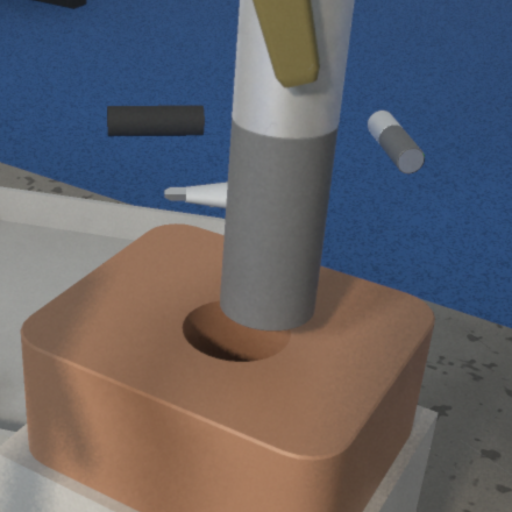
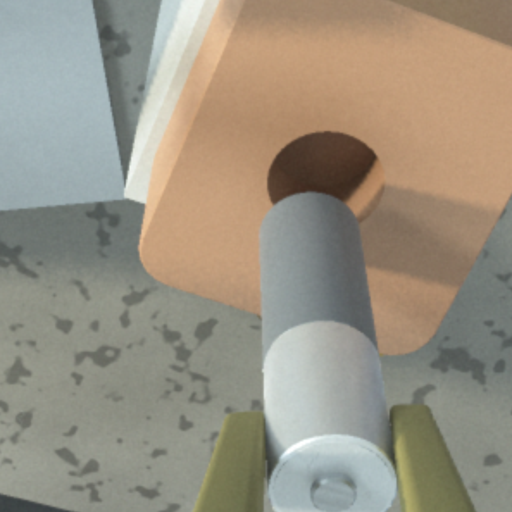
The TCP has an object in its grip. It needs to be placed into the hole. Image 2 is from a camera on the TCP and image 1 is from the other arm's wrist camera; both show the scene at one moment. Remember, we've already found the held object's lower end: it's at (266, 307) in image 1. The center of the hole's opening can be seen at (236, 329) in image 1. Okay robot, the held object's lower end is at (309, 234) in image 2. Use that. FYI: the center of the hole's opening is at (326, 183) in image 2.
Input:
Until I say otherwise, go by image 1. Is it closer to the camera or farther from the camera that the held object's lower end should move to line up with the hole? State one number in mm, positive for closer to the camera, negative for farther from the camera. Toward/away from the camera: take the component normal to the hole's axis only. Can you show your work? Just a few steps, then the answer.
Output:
Image 1: leading end at (266, 307), hole at (236, 329)
Image 2: leading end at (309, 234), hole at (326, 183)
Let g be the gap along the axis, d the offset away from image 1's camera, and s the offset to the right in image 1
s ≈ 4.4 mm
In image 1 it looks 3.7 mm out along the axis: 0.83 g + 0.56 d - 0.01 s = 3.7
In image 2 it looks -2.8 mm across the axis (right is positive): 1.0 d - 0.01 s = -2.8
Solving: g = 6.4 mm, d = -2.8 mm
So: -2.8

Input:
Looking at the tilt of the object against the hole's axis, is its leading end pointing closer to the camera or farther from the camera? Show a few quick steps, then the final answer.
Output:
Leading end at (266, 307)
30 mm back along its center line: (285, 117)
If it were straight, that would be at (284, 119)
The difference has a component of 2.5 px farther from the camera
At about 2.76 px/mm, that's 2.5 / 2.76 = 0.9 mm
Its rear end leans asin(0.9 / 30) = 2° that way, so its leading end points closer to the camera
So: Closer

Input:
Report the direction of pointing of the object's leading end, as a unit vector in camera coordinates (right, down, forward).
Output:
[-0.03, 0.87, 0.50]

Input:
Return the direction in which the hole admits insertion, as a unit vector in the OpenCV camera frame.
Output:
[-0.02, 0.85, 0.53]

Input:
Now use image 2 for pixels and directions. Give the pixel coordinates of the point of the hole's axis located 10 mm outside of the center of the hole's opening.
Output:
(328, 220)

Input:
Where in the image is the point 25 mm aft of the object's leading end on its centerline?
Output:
(319, 344)

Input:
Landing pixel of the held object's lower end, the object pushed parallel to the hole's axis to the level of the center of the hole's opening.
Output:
(308, 209)

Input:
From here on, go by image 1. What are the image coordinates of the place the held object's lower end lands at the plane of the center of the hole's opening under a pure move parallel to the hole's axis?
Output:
(263, 342)
